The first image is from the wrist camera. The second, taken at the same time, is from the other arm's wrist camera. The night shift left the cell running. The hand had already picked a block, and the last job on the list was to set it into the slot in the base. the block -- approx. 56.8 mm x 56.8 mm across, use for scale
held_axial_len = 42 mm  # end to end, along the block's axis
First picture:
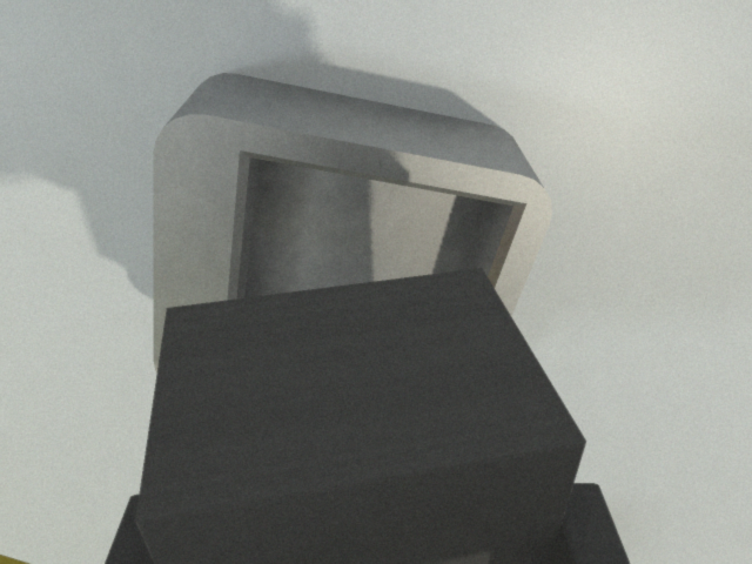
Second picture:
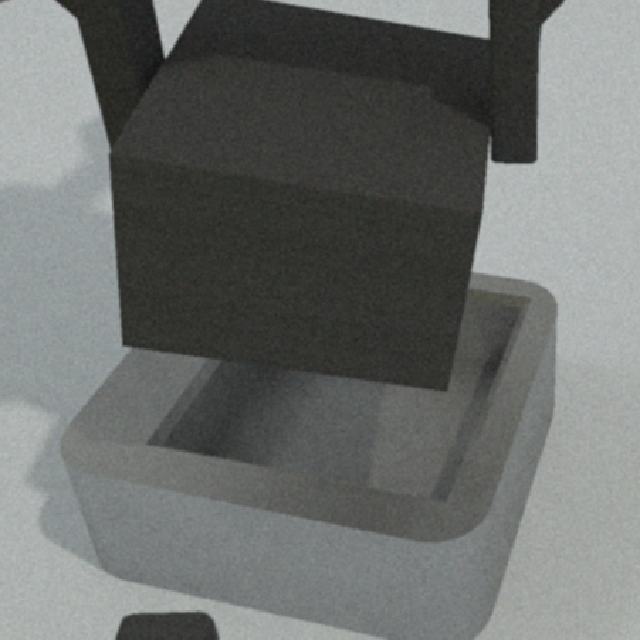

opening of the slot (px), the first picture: x=360, y=296
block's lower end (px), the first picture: x=338, y=395
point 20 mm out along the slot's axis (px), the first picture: x=359, y=348
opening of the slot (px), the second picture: x=355, y=364
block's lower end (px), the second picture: x=315, y=267
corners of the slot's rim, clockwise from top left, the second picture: x=284, y=264, x=521, y=301, x=446, y=495, x=159, y=439
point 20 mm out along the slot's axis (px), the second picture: x=346, y=293
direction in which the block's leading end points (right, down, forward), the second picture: [-0.19, 0.77, 0.61]
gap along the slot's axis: 29.8 mm
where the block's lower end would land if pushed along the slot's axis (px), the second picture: x=330, y=378
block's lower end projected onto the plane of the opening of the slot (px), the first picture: x=342, y=310
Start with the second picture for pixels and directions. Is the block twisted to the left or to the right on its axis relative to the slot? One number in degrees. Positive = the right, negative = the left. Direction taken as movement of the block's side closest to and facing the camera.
13
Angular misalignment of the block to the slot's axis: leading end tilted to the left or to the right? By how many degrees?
left, 9°
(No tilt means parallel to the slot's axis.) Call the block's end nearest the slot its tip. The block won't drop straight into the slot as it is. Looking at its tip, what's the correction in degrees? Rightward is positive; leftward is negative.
+9°
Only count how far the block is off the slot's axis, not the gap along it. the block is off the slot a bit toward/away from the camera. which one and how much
toward, 3.1 mm
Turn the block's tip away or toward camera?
toward
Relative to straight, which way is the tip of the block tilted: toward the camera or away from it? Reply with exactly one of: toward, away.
away
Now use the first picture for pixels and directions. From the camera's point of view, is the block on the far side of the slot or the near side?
The far side
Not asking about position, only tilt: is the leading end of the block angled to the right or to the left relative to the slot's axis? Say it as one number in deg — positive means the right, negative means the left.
-10
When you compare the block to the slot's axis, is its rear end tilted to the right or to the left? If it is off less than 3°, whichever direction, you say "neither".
right
